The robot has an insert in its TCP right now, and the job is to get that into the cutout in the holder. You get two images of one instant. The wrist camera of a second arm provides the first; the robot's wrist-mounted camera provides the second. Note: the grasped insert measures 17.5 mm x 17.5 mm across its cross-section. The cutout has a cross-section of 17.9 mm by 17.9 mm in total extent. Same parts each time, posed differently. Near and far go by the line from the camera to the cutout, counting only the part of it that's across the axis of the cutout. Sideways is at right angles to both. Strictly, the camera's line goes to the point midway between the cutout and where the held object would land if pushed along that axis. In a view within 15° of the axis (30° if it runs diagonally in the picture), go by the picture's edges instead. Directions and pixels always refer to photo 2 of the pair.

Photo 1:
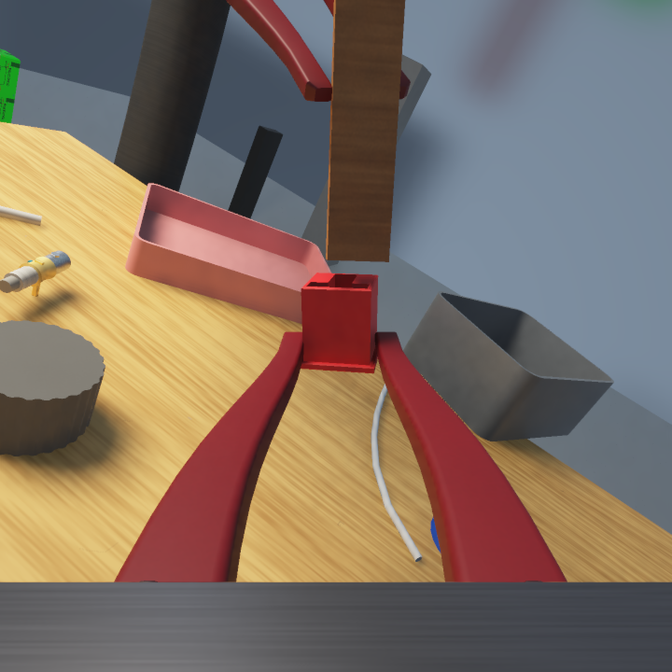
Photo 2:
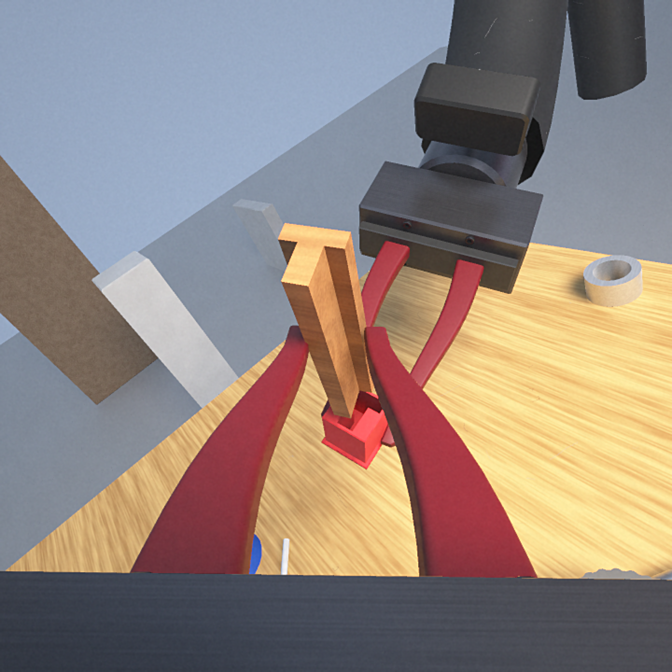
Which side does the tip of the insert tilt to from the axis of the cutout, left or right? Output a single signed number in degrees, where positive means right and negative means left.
5
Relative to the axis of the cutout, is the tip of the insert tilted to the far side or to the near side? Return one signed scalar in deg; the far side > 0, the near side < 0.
5
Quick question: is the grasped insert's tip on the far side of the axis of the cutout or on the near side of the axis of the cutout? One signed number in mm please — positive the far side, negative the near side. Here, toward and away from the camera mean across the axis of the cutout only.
2.7
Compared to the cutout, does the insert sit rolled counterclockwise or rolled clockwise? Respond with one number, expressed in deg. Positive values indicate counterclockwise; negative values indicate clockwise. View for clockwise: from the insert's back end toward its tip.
16
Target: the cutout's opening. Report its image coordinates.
(356, 409)
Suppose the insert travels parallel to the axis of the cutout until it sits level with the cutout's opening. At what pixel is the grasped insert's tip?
(349, 404)

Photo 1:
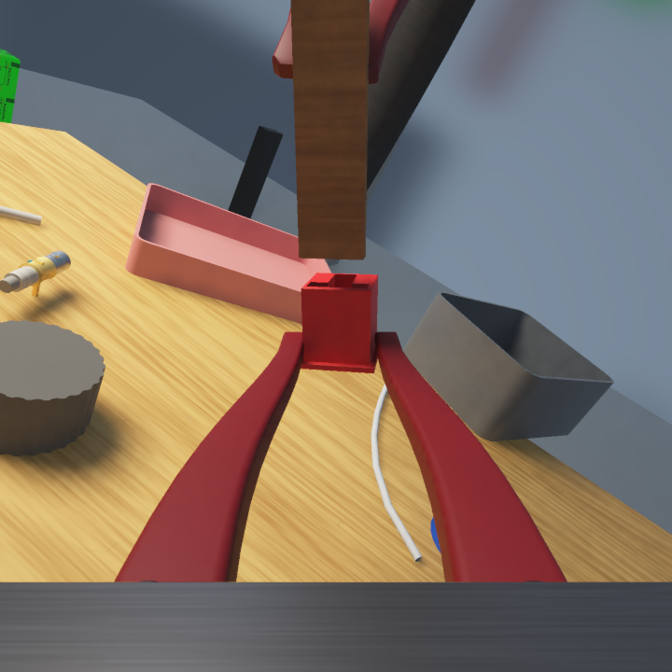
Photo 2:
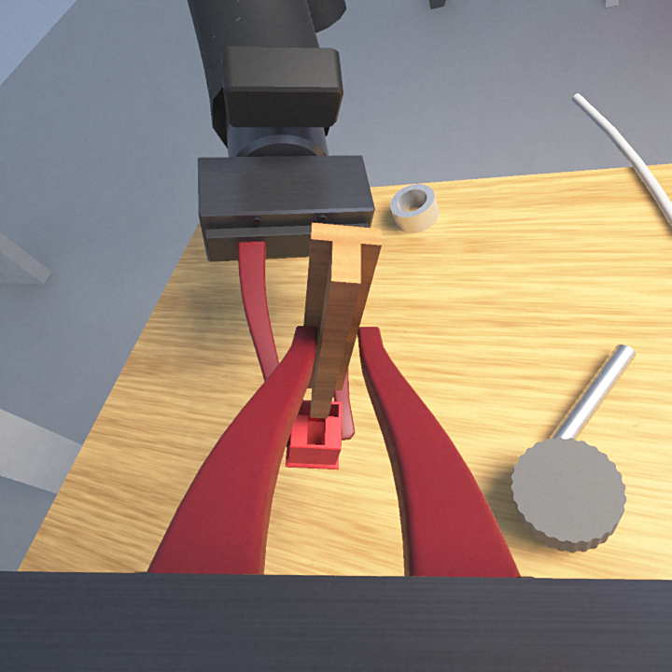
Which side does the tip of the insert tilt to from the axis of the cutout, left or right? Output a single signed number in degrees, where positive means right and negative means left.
0
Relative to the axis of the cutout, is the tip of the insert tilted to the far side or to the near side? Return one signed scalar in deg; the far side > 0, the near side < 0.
0
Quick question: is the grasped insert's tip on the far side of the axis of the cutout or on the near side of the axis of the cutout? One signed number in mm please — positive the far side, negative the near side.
7.5
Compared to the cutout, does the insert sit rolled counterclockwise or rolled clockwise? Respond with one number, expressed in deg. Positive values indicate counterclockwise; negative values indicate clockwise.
0
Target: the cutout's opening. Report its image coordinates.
(316, 423)
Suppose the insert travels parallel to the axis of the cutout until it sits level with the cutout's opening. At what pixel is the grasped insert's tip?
(318, 406)

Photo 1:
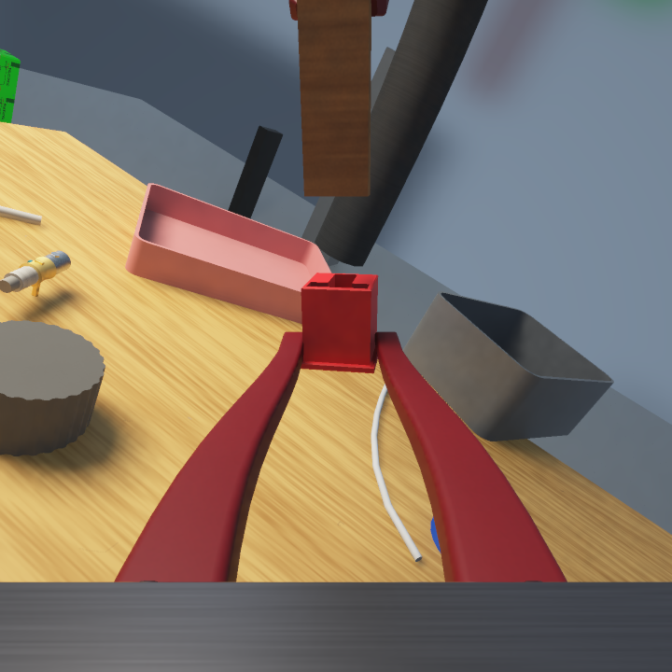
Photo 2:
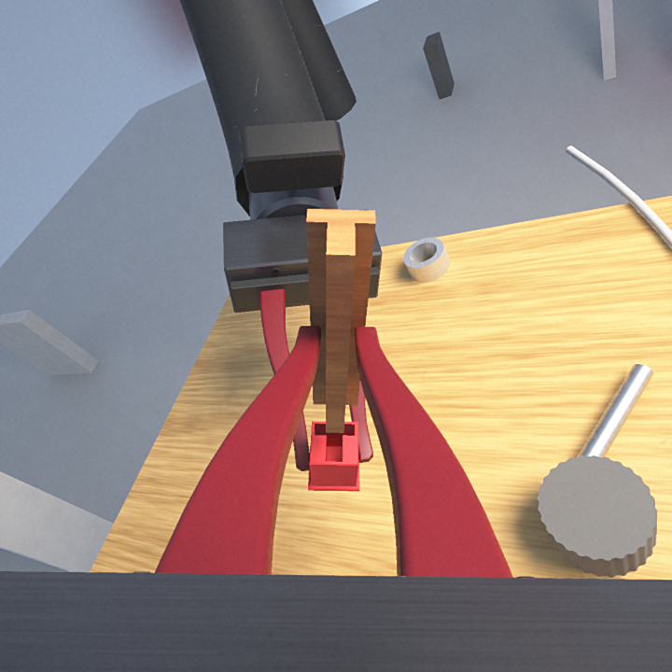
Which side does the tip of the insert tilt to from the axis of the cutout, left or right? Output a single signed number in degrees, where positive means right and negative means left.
-1
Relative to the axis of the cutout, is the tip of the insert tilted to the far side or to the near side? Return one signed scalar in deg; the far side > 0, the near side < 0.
0
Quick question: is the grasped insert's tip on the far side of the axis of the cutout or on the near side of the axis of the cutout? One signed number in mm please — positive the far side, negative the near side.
-0.1
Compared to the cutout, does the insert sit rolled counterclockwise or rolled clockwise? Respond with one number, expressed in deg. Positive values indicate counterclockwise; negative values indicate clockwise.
0
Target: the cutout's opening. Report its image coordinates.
(334, 442)
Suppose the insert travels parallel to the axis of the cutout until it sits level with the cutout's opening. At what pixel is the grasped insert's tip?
(334, 442)

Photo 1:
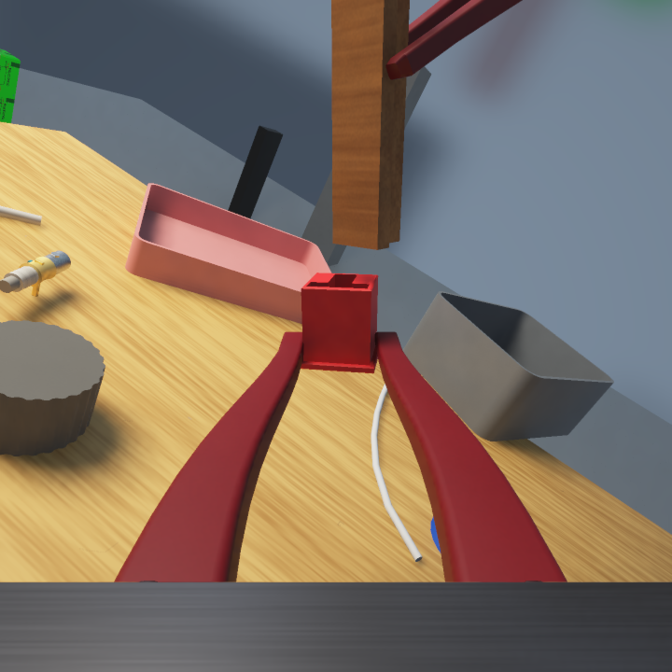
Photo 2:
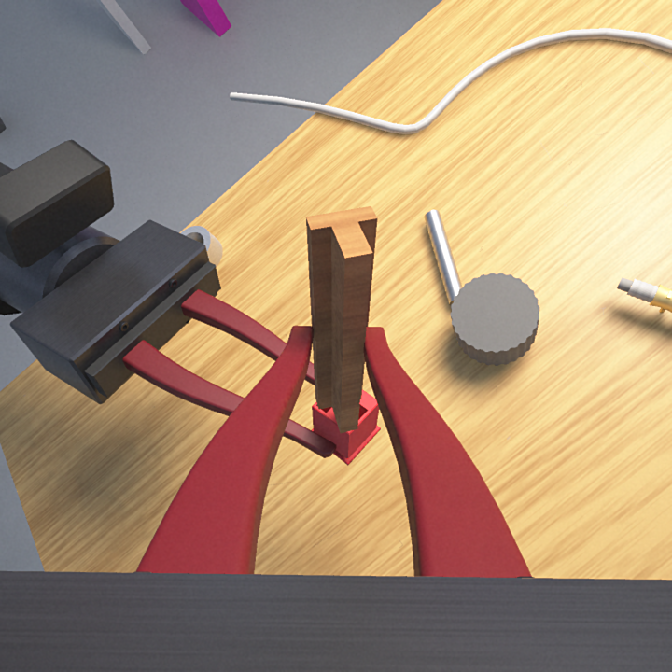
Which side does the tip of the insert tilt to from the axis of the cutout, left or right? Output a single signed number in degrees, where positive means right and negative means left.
0
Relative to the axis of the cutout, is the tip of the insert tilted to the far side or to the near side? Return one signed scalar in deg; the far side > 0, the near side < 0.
0
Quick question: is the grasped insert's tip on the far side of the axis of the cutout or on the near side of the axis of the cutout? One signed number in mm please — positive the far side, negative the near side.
-10.3
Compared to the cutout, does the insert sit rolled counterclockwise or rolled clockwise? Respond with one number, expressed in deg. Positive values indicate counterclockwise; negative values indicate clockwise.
-34
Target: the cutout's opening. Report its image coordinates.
(346, 403)
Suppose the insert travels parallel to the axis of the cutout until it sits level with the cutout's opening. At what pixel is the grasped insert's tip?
(342, 425)

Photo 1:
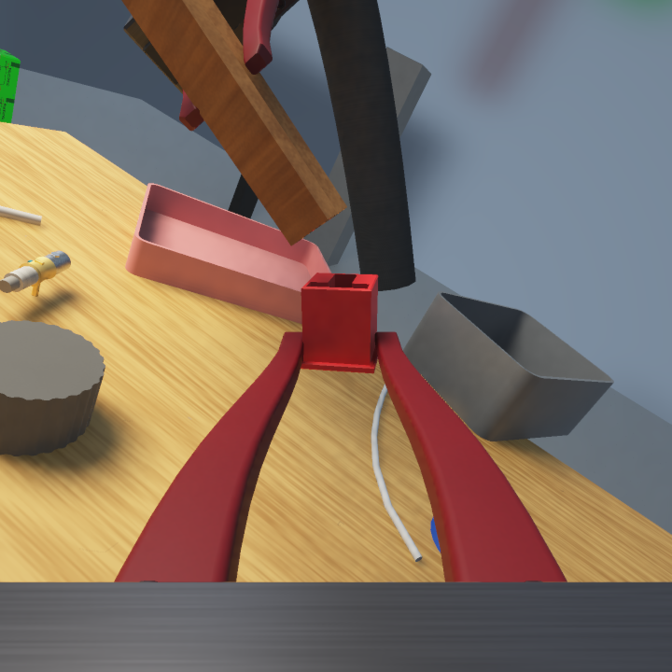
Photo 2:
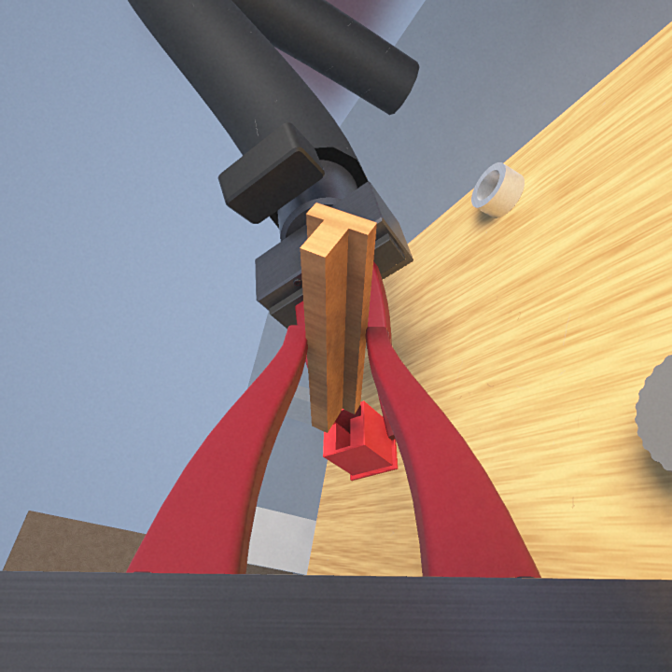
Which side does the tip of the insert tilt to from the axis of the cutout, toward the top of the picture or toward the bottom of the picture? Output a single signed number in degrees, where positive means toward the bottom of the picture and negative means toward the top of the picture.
24
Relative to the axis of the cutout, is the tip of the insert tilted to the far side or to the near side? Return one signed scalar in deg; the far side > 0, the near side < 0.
26
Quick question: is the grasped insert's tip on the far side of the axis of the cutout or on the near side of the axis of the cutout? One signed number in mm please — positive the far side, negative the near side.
-5.3
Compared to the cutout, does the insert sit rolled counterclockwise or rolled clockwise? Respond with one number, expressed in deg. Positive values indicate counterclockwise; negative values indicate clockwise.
-27
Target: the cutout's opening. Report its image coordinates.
(343, 428)
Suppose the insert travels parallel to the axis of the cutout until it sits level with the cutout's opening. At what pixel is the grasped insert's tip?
(353, 429)
